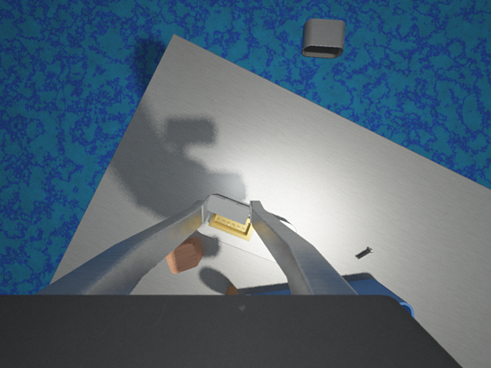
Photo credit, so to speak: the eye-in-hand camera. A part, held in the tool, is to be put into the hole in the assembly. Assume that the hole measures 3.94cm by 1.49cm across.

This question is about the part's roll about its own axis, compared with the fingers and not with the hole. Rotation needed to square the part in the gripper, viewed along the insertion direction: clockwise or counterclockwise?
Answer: Counterclockwise

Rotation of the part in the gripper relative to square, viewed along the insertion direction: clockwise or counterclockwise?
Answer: Clockwise

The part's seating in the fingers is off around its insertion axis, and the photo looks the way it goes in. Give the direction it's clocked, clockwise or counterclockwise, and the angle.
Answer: clockwise, 21°

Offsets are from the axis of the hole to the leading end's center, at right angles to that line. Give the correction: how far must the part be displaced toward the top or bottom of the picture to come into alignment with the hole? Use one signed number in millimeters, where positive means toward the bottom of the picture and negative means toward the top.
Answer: +17.9 mm

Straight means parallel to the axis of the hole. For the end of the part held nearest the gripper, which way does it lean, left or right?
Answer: left

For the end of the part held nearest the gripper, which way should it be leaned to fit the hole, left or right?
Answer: right

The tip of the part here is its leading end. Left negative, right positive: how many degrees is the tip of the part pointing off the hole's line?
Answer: 6°
